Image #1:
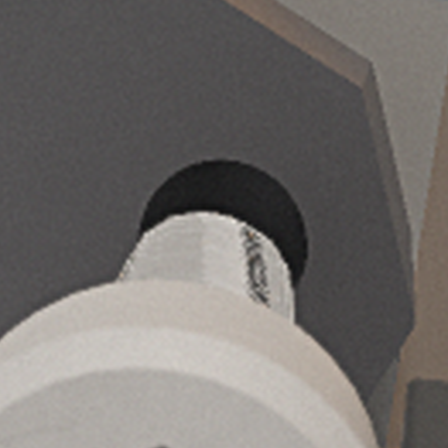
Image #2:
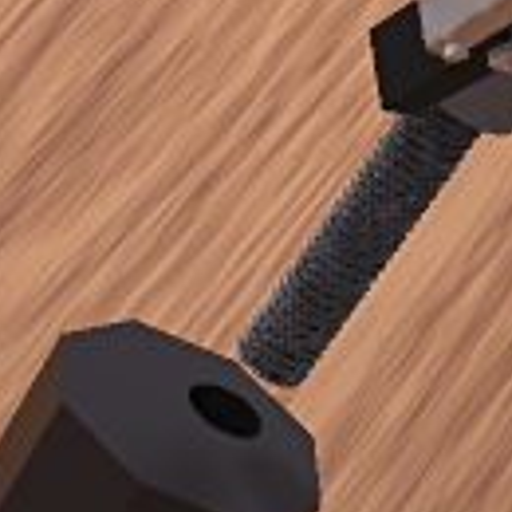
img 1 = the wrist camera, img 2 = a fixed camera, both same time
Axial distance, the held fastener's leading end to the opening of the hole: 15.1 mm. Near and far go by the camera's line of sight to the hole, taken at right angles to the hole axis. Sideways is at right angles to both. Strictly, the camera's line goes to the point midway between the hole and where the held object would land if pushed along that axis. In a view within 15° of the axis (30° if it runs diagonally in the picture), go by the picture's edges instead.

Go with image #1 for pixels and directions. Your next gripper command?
Swing the held fastener's back end 4° left, pivoting on its tip. Shift the held fastener 2.8 mm toward the top of the picture. Then push it straight in.
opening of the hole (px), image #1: (223, 245)
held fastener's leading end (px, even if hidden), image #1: (206, 296)
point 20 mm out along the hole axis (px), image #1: (202, 274)
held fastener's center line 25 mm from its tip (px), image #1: (195, 348)
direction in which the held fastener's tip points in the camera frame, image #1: [-0.10, -0.29, 0.95]
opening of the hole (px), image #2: (225, 410)
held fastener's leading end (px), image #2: (267, 363)
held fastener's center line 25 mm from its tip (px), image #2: (335, 269)
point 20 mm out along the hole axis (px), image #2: (272, 336)
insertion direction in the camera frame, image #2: [-0.43, 0.72, 0.54]
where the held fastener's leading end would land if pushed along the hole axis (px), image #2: (231, 420)
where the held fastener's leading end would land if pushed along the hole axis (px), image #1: (221, 273)
